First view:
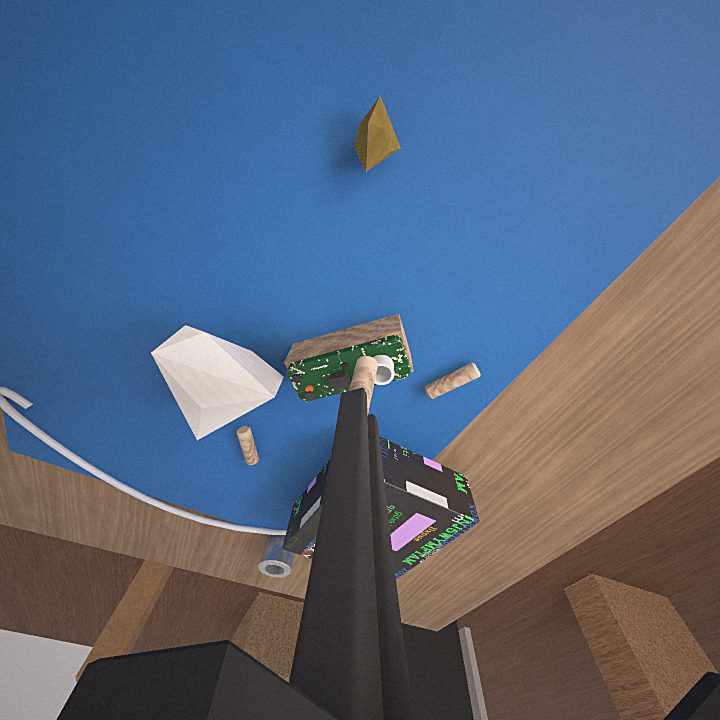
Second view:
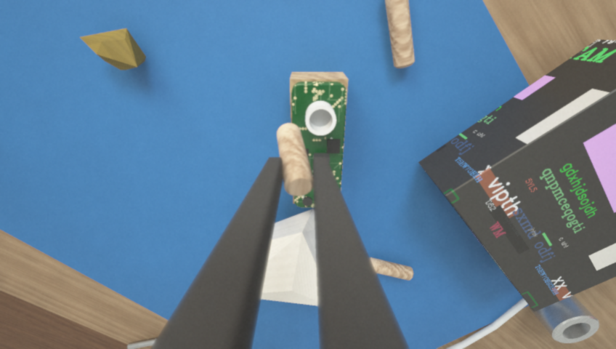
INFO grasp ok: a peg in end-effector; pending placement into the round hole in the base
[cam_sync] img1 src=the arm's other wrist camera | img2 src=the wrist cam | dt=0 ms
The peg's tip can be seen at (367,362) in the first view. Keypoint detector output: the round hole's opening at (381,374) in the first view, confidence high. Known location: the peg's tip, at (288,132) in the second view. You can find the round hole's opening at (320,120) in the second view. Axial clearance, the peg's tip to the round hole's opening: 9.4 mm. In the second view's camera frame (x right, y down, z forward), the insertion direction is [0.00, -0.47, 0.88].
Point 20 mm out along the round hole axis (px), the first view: (381,395)
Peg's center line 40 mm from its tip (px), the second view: (299,186)

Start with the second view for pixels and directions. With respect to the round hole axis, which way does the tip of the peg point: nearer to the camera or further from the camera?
Nearer

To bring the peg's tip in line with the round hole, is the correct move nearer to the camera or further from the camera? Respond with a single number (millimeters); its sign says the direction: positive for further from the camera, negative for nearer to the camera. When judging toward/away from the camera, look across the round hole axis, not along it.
-3

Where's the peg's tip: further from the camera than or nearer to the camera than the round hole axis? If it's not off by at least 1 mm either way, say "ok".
Further

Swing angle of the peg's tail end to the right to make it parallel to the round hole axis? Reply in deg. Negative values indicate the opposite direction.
-9.3

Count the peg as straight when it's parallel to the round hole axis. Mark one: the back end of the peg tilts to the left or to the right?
right
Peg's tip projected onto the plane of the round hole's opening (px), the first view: (368,353)
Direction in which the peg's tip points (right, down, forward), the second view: [-0.16, -0.63, 0.76]
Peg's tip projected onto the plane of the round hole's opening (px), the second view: (289,126)

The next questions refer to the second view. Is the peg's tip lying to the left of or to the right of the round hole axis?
Left
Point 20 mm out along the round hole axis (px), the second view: (322,134)
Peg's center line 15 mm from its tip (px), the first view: (362,382)

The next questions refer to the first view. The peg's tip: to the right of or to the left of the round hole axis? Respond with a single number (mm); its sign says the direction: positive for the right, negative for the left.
-8

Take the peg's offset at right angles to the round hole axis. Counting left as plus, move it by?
-8 mm
